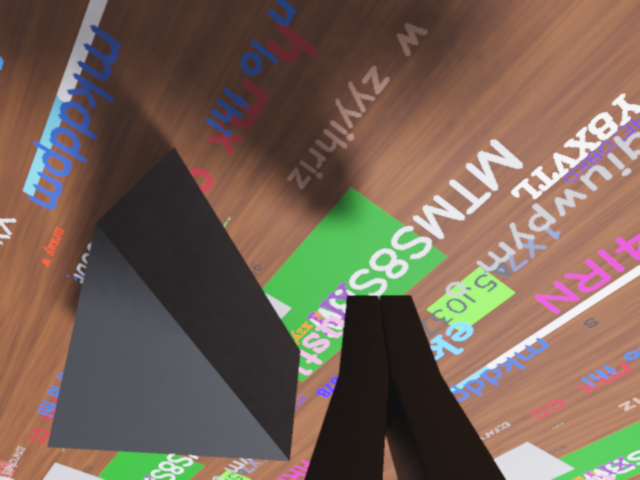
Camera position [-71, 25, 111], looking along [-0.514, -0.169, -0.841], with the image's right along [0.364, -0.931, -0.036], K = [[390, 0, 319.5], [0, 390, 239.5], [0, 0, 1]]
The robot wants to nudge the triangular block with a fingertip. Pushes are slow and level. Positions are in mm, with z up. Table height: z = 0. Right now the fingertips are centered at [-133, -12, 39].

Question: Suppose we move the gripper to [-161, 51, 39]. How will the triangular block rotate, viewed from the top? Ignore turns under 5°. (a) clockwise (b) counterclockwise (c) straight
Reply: b

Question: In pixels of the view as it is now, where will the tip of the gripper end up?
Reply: [113, 327]
